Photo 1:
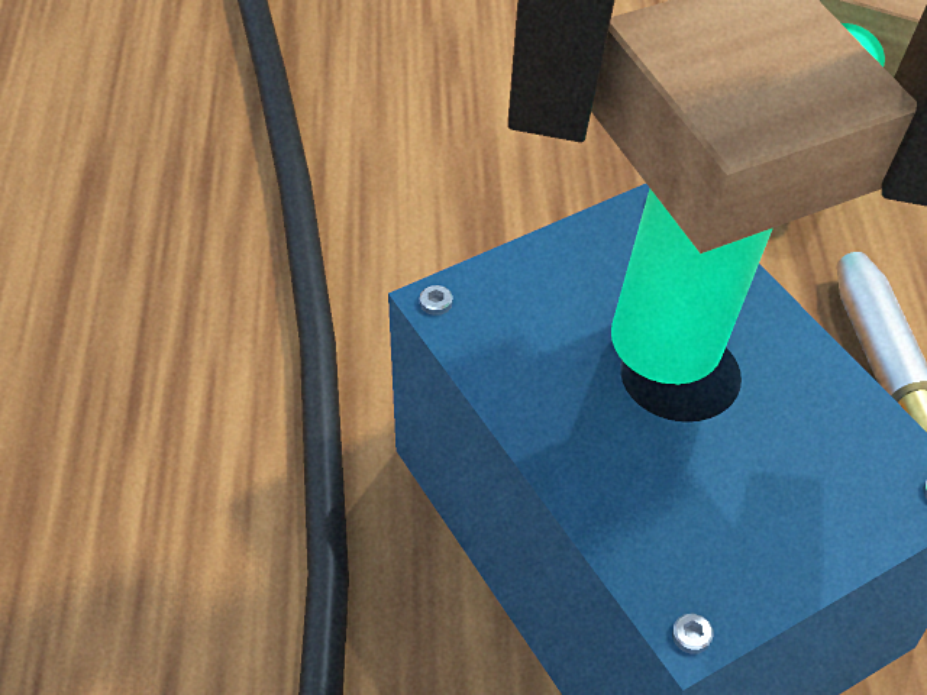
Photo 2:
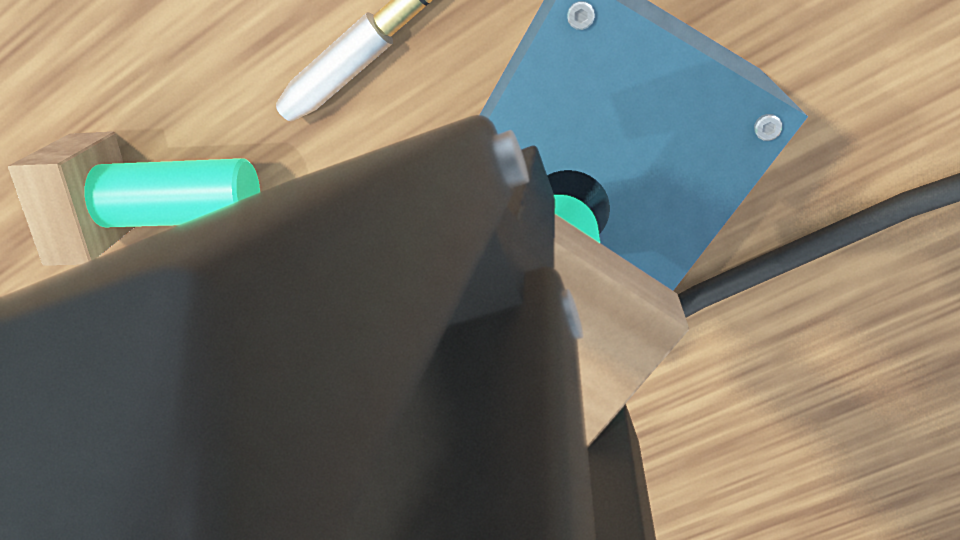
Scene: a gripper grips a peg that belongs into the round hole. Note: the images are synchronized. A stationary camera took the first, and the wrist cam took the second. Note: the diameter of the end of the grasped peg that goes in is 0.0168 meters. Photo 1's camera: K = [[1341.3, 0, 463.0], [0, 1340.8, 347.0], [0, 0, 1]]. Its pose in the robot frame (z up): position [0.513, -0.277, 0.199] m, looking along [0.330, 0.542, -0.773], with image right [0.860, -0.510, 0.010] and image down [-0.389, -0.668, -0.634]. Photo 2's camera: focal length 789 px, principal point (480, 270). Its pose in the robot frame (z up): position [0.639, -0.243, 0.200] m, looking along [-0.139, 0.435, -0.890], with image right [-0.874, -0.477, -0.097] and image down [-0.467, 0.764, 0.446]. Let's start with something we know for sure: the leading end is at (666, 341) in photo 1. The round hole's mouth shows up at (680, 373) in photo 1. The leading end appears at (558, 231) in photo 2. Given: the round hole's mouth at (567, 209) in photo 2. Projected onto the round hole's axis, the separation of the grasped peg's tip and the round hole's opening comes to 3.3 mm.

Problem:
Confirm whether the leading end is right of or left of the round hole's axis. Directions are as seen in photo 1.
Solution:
left

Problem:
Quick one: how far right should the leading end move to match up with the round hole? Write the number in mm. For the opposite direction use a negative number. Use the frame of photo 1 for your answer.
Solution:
3.1

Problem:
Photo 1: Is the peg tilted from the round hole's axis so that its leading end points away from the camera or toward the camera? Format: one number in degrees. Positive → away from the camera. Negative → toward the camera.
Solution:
2

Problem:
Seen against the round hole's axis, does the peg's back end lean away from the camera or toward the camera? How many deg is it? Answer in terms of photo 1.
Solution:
2° toward

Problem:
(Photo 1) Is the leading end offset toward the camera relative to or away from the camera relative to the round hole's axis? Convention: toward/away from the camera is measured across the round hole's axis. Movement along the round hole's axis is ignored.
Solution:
away

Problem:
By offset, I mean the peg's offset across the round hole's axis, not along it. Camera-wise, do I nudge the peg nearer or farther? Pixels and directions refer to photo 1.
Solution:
nearer

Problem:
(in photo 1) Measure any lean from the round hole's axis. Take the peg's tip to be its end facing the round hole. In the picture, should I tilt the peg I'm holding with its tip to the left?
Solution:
No

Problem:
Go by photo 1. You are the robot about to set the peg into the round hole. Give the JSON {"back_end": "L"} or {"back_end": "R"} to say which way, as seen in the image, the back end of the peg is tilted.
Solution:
{"back_end": "R"}
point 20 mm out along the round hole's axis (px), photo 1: (700, 283)
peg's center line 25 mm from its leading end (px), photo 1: (703, 229)
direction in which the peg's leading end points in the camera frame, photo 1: [-0.08, 0.60, 0.80]
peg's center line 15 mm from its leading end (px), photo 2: (557, 256)
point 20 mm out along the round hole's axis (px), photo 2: (567, 249)
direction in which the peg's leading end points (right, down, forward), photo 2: [0.09, -0.37, 0.92]
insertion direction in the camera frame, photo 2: [0.10, -0.45, 0.89]
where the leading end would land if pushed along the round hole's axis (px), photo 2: (558, 225)
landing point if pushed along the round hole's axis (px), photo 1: (663, 355)
